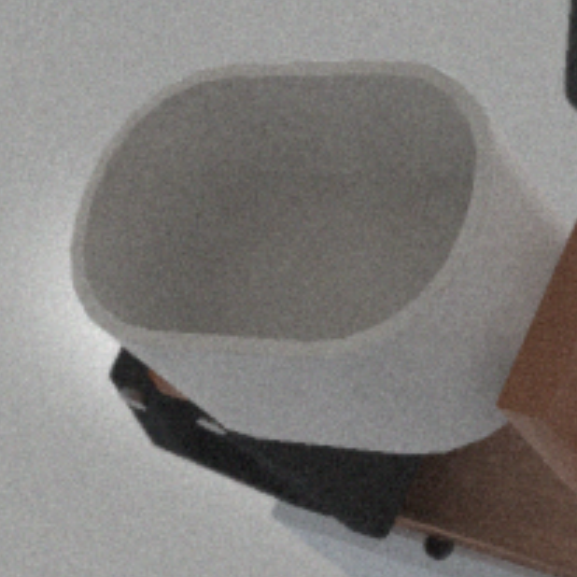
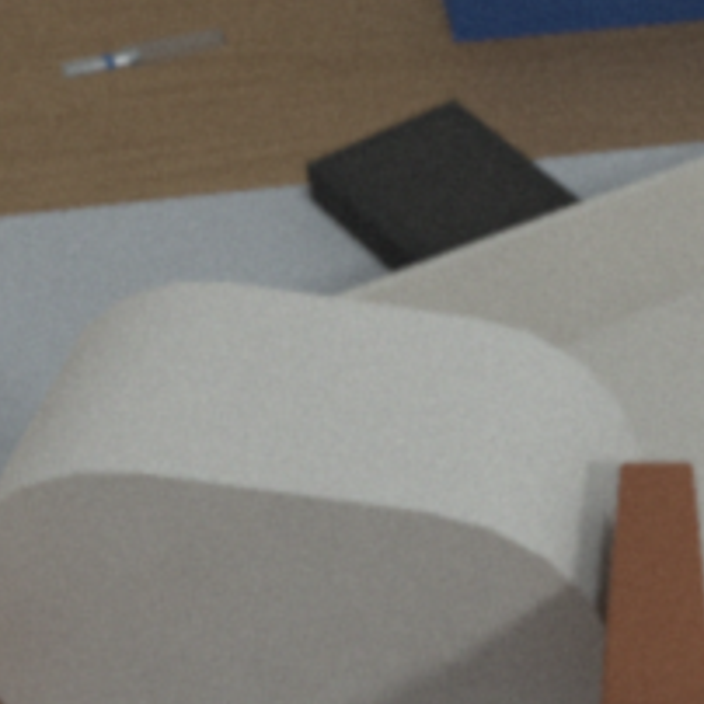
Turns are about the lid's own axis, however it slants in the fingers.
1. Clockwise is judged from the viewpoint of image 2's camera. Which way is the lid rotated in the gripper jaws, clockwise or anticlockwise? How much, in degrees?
Clockwise, 9°

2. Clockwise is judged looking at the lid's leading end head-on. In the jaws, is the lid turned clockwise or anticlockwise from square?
Anticlockwise

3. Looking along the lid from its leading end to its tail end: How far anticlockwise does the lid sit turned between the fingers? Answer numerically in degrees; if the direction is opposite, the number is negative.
9

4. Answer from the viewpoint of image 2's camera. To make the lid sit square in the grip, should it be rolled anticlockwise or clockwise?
Anticlockwise
